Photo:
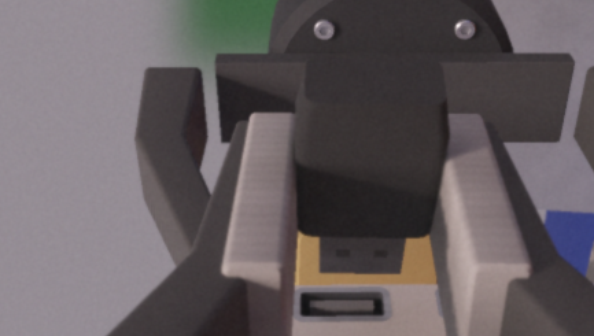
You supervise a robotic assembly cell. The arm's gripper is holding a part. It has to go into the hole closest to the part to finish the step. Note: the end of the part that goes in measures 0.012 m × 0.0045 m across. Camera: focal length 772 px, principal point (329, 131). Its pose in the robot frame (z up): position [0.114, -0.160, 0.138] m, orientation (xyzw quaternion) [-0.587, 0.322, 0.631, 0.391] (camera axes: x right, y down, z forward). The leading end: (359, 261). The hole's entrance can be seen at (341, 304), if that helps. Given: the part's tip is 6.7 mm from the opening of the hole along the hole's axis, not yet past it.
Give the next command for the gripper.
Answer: Tilt the part's back end 16° away from the camera, pivoting on its leading end. Shift the part 2.5 mm left and 2.1 mm towards the camera. Then guide it straight in.
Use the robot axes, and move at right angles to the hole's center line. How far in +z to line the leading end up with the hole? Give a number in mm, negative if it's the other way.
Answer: 2.3
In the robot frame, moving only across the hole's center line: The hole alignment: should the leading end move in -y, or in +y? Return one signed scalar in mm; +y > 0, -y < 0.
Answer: -2.2
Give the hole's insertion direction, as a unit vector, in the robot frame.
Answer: [-1.00, 0.05, 0.01]
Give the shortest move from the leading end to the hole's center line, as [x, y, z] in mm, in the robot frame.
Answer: [-0.1, -2.2, 2.3]
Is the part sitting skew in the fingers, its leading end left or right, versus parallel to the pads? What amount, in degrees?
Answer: 1° left
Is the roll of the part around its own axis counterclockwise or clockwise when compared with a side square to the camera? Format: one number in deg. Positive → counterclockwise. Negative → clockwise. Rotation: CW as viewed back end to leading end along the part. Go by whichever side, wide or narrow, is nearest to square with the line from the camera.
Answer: 5
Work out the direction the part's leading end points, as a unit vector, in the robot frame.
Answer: [-0.95, 0.32, 0.06]
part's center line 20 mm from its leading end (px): (366, 177)
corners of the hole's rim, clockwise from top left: (300, 292), (382, 291), (385, 316), (299, 316)
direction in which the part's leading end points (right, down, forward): [-0.02, 0.66, 0.75]
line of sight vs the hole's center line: 45°
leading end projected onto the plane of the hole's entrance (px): (358, 294)
